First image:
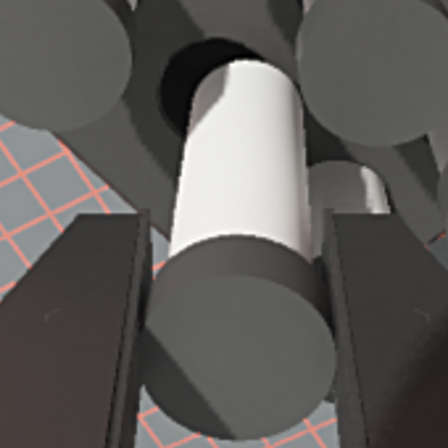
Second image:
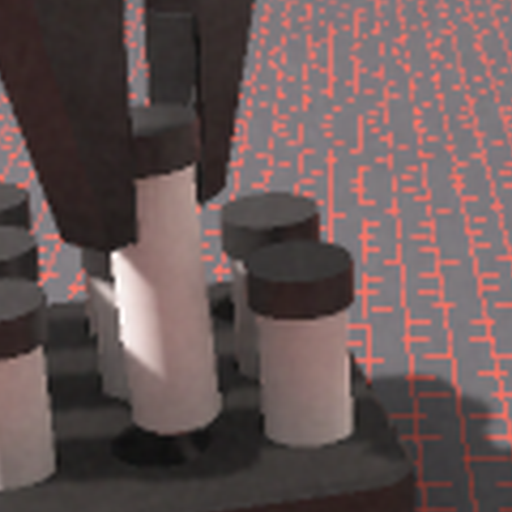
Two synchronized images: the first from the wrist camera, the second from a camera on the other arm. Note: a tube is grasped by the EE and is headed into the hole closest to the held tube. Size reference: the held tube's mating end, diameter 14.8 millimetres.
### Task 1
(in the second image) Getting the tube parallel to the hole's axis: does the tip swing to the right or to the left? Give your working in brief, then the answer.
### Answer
Tip at (177, 416)
50 mm back along its center line: (142, 133)
If it were straight, that would be at (152, 132)
The difference has a component of 9.4 px to the left
At about 6.33 px/mm, that's 9.4 / 6.33 = 1.5 mm
Its tail end leans asin(1.5 / 50) = 2° that way, so its tip points to the right
=> Left
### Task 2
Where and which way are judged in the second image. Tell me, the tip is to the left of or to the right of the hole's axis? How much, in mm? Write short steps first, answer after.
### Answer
Tip at (177, 416), hole at (160, 442)
Gap along the axis ≈ 2.9 mm
Pushed straight in, it lands at (178, 432)
Its miss has a component of 18.3 px to the right
Scale that way ≈ 5.98 px/mm
Offset = 18.3 / 5.98 = 3.1 mm
=> Right, 3.1 mm
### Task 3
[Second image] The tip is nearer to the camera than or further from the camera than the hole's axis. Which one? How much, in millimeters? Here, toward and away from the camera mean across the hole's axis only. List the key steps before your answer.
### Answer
The second image: tip at (177, 416), hole at (160, 442)
The first image: tip at (247, 108), hole at (217, 94)
Let g be the gap along the axis, d the offset away from the second image's camera, and s the offset to the right in the second image
s ≈ 3.1 mm
In the second image it looks 3.9 mm out along the axis: 0.88 g + 0.47 d = 3.9
In the first image it looks 1.7 mm out along the axis: 0.44 g - 0.59 d + 0.68 s = 1.7
Solving: g = 2.9 mm, d = 2.9 mm
=> Further, 2.9 mm
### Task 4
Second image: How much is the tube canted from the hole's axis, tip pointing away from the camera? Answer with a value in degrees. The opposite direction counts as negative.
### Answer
0
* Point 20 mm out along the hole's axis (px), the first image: (212, 167)
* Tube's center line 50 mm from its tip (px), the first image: (236, 345)
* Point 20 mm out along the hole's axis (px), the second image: (150, 332)
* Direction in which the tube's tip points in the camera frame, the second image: [0.11, 0.95, 0.31]
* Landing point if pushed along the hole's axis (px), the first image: (247, 99)
